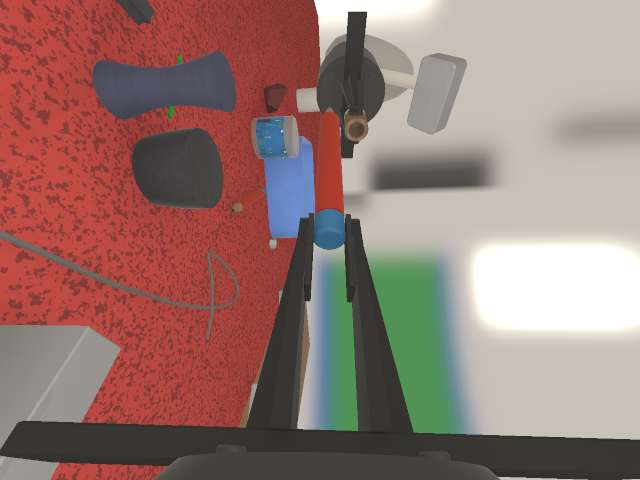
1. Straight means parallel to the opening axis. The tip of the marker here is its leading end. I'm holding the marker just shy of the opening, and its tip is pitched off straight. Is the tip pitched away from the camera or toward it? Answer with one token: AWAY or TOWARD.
TOWARD
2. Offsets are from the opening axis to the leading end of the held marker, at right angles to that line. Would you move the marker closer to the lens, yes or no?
No
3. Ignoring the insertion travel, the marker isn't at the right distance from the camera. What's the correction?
Move it farther from the camera.
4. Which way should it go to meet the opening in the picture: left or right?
Right
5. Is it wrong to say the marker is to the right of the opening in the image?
Yes
